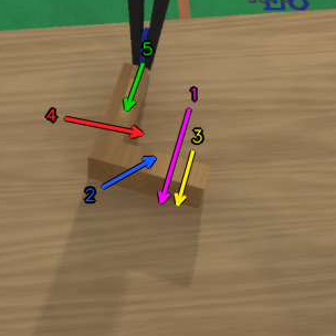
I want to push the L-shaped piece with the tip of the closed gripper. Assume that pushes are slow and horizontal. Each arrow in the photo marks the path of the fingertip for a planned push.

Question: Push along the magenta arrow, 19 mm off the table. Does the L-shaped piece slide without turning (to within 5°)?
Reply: No
